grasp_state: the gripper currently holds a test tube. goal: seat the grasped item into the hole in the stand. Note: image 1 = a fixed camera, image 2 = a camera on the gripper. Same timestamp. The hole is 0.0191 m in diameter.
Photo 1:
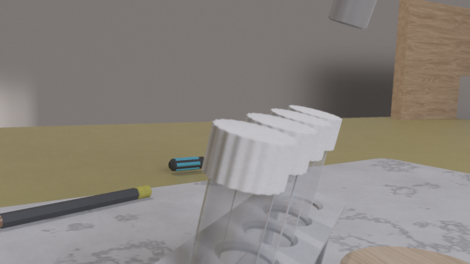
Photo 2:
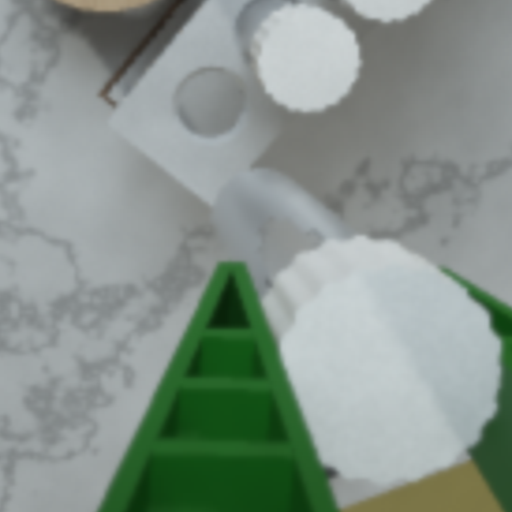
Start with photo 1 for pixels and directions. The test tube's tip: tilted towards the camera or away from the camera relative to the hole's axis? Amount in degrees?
away, 7°
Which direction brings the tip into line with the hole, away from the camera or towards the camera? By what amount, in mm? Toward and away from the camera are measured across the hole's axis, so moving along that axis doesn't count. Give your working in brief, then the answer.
Photo 1: tip at (346, 24), hole at (301, 200)
Photo 2: tip at (259, 215), hole at (211, 106)
Let g be the gap along the axis, d the offset away from photo 1's camera, and s the offset to the right in photo 1
s ≈ -1.6 mm
In photo 1 it looks 83.7 mm out along the axis: 0.96 g + 0.3 d = 83.7
In photo 2 it looks -0.4 mm across the axis (right is positive): -0.83 d - 0.56 s = -0.4
Solving: g = 86.7 mm, d = 1.6 mm
So: towards, 1.6 mm
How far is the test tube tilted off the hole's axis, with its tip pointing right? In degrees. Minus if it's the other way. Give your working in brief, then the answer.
Tip at (346, 24)
10 mm back along its center line: (354, 2)
If it were straight, that would be at (352, 2)
The difference has a component of 1.6 px right
At about 2.23 px/mm, that's 1.6 / 2.23 = 0.7 mm
Its rear end leans asin(0.7 / 10) = 4° that way, so its tip points left
So: -4
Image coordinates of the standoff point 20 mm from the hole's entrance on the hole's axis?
(311, 162)
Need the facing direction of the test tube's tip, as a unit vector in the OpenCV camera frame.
[-0.27, 0.91, 0.32]
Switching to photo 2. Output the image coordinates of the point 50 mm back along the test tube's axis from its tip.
(315, 285)
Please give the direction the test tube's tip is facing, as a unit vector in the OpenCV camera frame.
[0.00, -0.15, 0.99]
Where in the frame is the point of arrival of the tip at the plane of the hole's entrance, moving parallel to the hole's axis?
(213, 113)
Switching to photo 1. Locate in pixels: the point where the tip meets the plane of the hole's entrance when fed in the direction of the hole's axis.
(298, 198)
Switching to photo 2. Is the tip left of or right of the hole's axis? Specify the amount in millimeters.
right, 0.6 mm
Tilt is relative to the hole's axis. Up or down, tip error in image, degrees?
Down 8°
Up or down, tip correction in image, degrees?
Up 8°
